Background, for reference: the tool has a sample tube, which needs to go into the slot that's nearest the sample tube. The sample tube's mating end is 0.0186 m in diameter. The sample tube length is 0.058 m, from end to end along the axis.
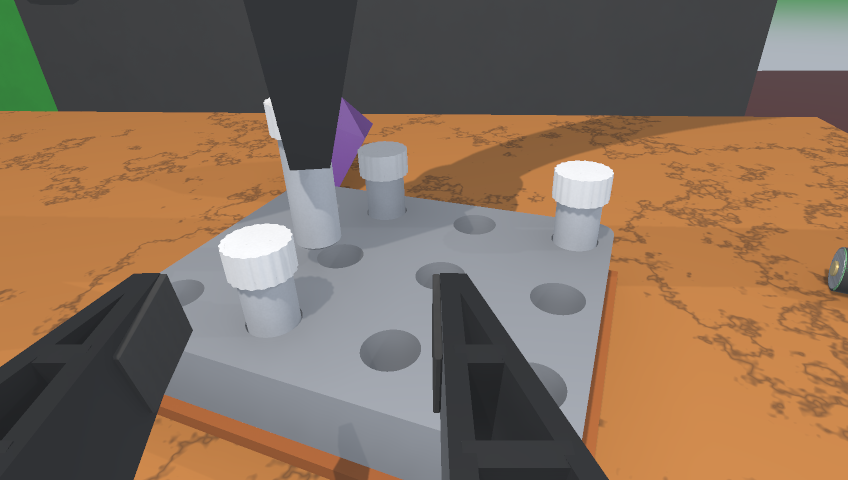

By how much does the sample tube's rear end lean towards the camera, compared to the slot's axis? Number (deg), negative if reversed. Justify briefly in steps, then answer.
If it were straight, the sample tube would be seen about 62° from end-on
It's seen about 62° from end-on
Its rear end leans 62 - 62 = 0°
So: 0
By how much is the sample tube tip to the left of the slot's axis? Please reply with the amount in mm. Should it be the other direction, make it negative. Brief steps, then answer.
Tip at (319, 239), slot at (340, 255)
Gap along the axis ≈ 9.4 mm
Pushed straight in, it lands at (322, 258)
Its miss has a component of 18.4 px to the left
Scale that way ≈ 2.38 px/mm
Offset = 18.4 / 2.38 = 7.7 mm
So: 7.7
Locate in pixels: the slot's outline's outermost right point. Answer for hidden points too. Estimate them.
(363, 252)
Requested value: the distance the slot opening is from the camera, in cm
21.6 cm
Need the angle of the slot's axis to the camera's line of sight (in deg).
60°
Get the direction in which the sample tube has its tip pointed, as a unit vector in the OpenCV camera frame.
[0.03, 0.87, 0.49]
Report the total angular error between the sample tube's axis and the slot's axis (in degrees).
0°
